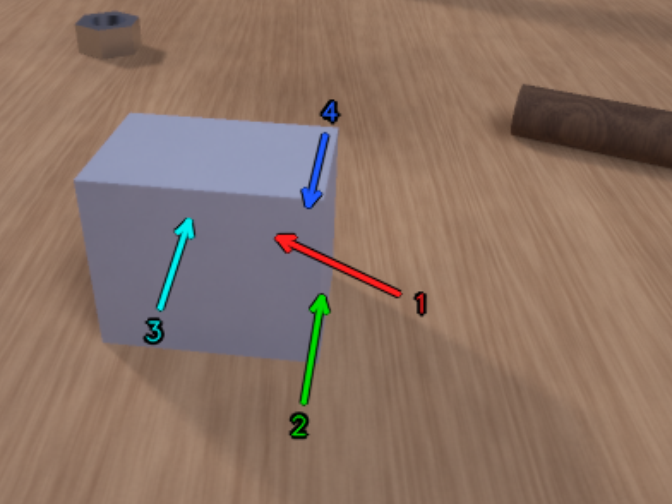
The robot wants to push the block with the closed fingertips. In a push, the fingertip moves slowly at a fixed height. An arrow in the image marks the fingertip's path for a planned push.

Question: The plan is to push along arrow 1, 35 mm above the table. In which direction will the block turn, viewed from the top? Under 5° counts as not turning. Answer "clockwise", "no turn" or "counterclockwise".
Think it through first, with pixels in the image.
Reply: The push goes from (398, 294) to (278, 237).
In the image, it goes mostly left.
The center of mass is at (221, 234). Projected to the push's height, it's at (220, 211).
The push's line passes through the center of mass.
Pushing left, through the center of mass, slides it with almost no turn.
Answer: no turn
